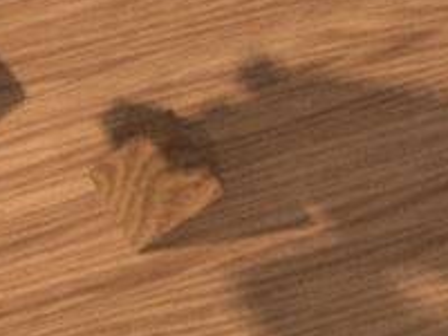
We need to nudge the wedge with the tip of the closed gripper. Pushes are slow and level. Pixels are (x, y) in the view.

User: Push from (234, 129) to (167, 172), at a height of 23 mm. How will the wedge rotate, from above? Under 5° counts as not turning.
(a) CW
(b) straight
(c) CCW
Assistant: b
